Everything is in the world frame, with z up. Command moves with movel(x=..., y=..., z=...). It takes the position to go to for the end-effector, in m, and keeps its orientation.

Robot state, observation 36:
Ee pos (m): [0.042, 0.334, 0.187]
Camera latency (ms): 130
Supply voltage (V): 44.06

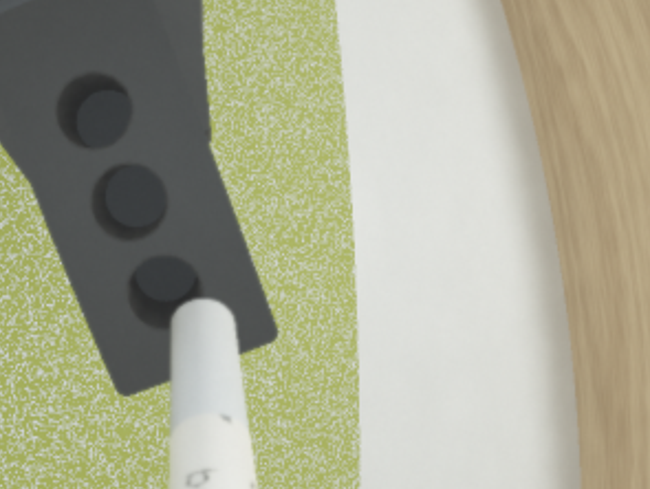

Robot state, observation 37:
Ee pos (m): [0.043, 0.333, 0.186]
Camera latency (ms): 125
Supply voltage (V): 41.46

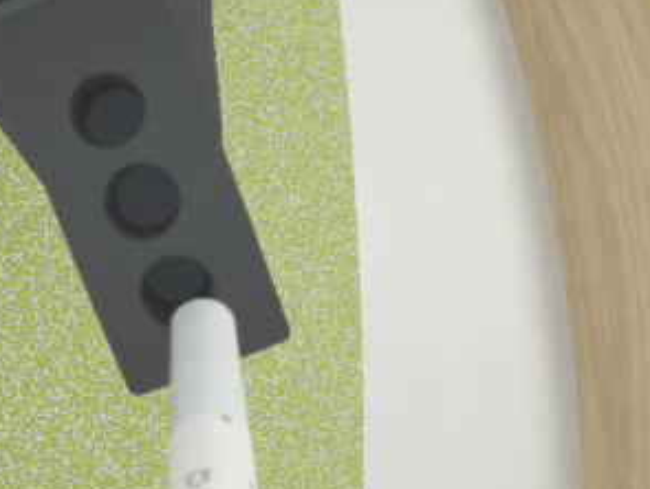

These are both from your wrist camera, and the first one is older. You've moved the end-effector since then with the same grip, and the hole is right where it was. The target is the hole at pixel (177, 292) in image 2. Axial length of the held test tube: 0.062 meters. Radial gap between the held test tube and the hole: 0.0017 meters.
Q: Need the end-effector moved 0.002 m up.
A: movel(x=0.043, y=0.333, z=0.188)

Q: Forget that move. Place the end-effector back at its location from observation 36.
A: movel(x=0.042, y=0.334, z=0.187)
